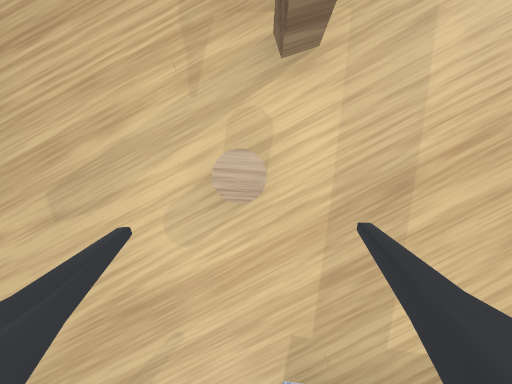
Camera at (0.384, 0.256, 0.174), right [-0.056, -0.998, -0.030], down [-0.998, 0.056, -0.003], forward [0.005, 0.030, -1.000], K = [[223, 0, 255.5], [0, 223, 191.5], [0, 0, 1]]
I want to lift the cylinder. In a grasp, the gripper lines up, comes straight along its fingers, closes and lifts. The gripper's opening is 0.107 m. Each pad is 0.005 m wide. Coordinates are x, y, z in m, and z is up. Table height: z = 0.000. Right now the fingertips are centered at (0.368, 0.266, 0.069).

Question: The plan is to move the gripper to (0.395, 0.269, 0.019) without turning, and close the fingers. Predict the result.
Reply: It's held firmly, and lifts cleanly.
